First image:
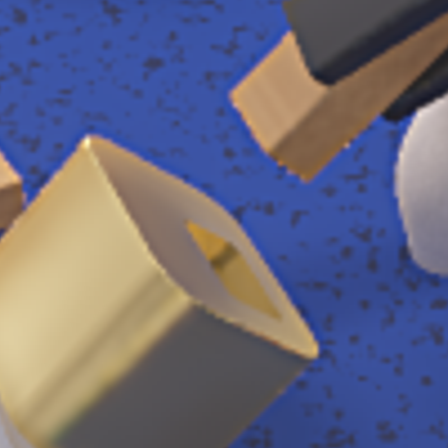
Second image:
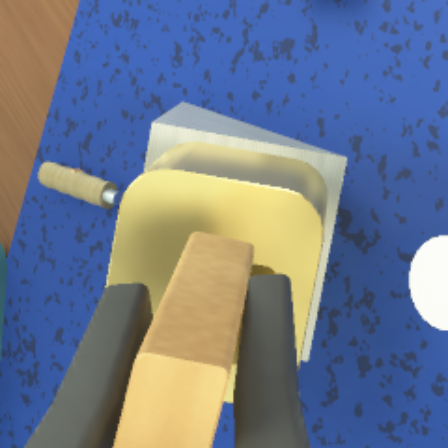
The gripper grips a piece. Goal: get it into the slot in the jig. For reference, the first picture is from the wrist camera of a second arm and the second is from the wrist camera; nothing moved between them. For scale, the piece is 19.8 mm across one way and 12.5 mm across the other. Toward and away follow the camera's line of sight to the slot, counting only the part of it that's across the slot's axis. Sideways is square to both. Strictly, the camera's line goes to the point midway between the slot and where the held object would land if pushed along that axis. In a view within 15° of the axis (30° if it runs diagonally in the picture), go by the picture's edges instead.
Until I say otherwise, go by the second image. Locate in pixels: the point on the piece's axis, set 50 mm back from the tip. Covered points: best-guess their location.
(177, 395)
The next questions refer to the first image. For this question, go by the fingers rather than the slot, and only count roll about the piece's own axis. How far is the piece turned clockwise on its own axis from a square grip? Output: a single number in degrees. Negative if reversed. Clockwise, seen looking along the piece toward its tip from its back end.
17
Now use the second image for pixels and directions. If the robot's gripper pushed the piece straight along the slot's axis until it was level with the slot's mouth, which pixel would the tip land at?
(225, 257)
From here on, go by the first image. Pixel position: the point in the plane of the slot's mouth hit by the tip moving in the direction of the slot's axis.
(193, 221)
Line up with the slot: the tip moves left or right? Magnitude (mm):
Right, 11.1 mm
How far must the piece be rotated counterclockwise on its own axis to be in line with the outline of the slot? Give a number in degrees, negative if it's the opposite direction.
4
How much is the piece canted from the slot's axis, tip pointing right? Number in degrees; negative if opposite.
-2
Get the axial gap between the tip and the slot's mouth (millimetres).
20.4 mm
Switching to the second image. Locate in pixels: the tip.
(212, 285)
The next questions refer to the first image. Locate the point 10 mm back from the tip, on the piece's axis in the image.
(308, 98)
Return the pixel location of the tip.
(268, 139)
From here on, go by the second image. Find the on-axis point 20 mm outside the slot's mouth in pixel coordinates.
(222, 345)
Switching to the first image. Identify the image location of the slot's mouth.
(233, 269)
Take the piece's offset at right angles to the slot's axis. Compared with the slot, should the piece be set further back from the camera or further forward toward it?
Further forward
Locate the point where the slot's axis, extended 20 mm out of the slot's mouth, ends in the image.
(308, 188)
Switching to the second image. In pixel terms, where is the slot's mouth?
(234, 313)
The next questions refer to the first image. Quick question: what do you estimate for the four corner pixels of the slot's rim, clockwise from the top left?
(180, 216), (235, 245), (286, 324), (230, 296)
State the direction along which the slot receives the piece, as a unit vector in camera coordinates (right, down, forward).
[-0.62, 0.70, 0.35]
